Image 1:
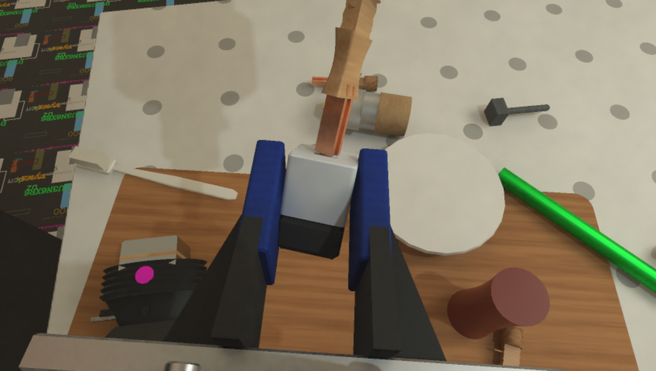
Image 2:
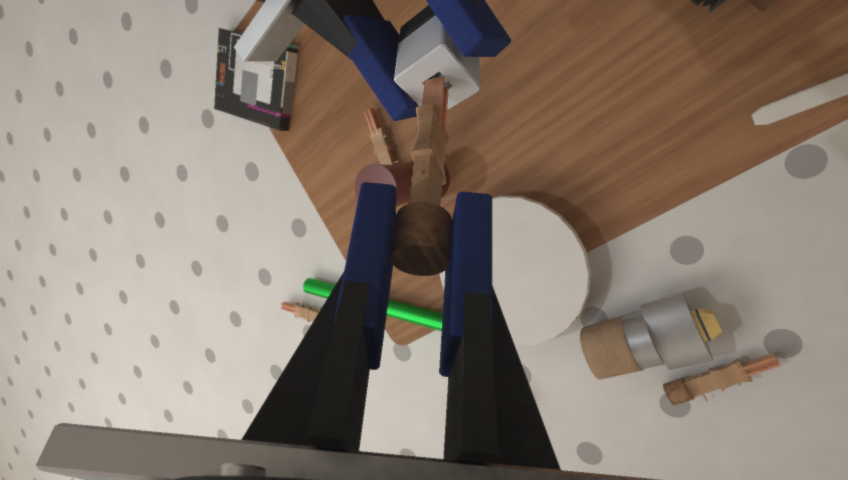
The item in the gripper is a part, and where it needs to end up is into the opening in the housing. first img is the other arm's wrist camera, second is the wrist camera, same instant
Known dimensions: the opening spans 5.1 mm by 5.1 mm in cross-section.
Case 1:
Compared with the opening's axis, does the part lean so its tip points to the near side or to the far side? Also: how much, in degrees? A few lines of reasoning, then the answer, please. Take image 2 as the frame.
Tip at (436,85)
50 mm back along its center line: (419,261)
If it were straight, that would be at (430,257)
The difference has a component of 4.6 px to the far side
At about 2.93 px/mm, that's 4.6 / 2.93 = 1.6 mm
Its tail end leans asin(1.6 / 50) = 2° that way, so its tip points to the near side
Answer: 2° to the near side
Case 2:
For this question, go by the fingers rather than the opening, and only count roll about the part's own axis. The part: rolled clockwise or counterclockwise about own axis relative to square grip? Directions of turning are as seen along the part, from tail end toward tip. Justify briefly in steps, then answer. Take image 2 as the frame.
Across its tip, its midline runs from (427,87) to (446,83)
Square in the fingers, that would run from (427,84) to (446,86)
So it's rolled about 22° counterclockwise
Answer: Counterclockwise
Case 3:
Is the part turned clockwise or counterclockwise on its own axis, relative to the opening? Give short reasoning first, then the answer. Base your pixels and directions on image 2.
Across its tip, its midline runs from (427,87) to (446,83)
Matched to the opening, that would run from (429,90) to (444,80)
So it's rolled about 21° clockwise
Answer: Clockwise
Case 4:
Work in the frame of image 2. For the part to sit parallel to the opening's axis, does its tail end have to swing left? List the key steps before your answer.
Tip at (436,85)
50 mm back along its center line: (419,261)
If it were straight, that would be at (430,257)
The difference has a component of 10.3 px left
At about 5.41 px/mm, that's 10.3 / 5.41 = 1.9 mm
Its tail end leans asin(1.9 / 50) = 2° that way, so its tip points right
Answer: No
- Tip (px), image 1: (327,153)
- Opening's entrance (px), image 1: (326,154)
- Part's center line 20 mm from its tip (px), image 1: (347,67)
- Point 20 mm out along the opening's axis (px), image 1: (342,68)
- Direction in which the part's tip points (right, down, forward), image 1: [-0.23, 0.93, 0.29]
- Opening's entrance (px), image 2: (437,84)
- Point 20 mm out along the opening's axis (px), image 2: (435,142)
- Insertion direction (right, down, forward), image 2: [0.04, -0.82, 0.57]
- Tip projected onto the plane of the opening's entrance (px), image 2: (436,84)
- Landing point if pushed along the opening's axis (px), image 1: (326,154)
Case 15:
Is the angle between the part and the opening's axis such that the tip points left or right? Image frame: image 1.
Left
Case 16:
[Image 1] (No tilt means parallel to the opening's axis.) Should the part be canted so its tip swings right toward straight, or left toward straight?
Right
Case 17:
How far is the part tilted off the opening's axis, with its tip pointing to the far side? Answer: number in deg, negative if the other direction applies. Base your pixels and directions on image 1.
0
